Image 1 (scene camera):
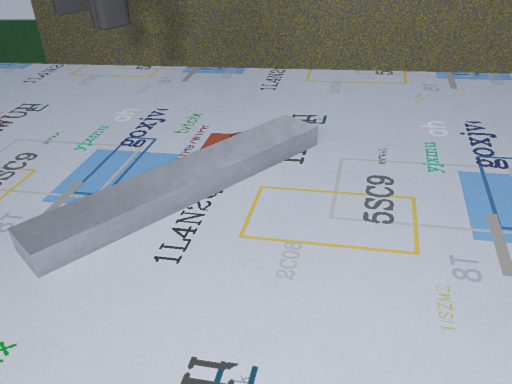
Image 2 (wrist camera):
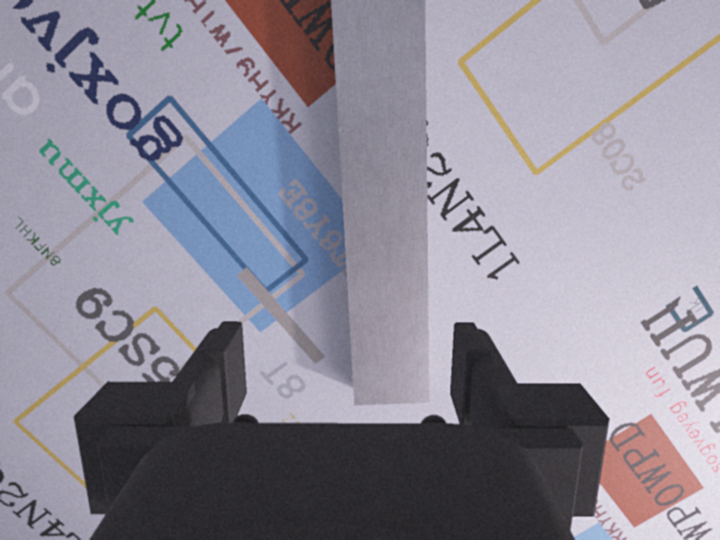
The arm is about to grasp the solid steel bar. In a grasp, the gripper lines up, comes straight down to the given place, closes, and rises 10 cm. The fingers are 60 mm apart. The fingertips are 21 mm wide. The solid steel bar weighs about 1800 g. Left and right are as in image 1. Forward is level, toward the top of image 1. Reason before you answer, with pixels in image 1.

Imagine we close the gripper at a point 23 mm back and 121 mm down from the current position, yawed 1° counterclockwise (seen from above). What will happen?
Open fingertips: (100, 176) and (136, 206)
Their height above the table: 26 mm
Way in: clear.
Between the pads: nothing. They close 7 mm short of it.
Answer: The fingers miss it, and close on air.
